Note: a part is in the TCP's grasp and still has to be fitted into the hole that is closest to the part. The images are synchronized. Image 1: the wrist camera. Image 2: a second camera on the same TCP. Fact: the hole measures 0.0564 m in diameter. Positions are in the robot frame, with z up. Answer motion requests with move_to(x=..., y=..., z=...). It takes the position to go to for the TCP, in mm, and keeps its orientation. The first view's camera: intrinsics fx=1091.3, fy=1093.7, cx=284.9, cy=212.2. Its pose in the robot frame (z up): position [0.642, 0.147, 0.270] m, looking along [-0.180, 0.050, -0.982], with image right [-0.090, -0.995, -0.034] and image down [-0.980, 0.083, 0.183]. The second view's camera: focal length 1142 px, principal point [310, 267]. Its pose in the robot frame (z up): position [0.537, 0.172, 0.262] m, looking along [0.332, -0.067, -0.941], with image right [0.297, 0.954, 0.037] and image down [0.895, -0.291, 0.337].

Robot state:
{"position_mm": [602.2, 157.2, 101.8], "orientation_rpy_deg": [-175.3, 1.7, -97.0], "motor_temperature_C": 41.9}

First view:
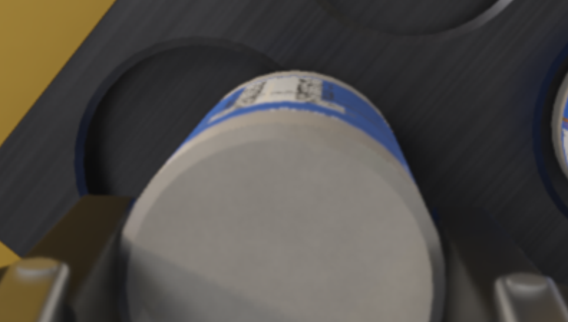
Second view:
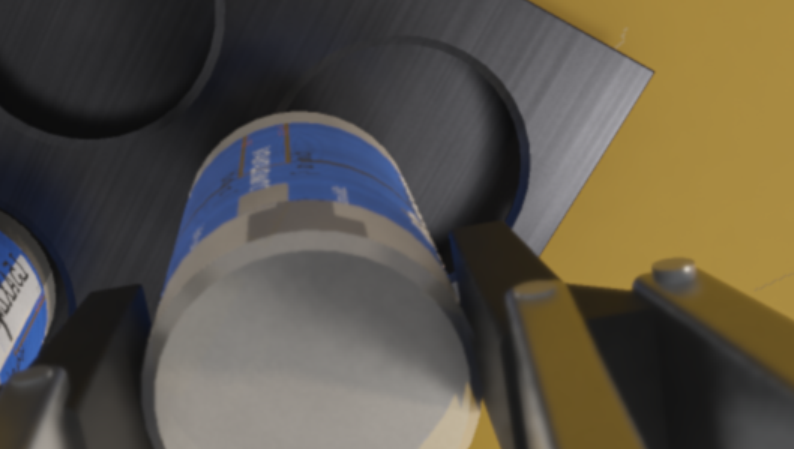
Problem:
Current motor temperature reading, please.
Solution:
41.9 C
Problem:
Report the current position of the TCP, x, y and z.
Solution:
[602.2, 157.2, 101.8]
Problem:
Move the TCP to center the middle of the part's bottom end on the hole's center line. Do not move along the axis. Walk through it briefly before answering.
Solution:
Now at [602.2, 157.2, 101.8]
Move by [1.8, 22.7, 0.0]
x: 602.2 + 1.8 = 604.0
y: 157.2 + 22.7 = 179.9
z: 101.8 + 0.0 = 101.8
Answer: move_to(x=604.0, y=179.9, z=101.8)
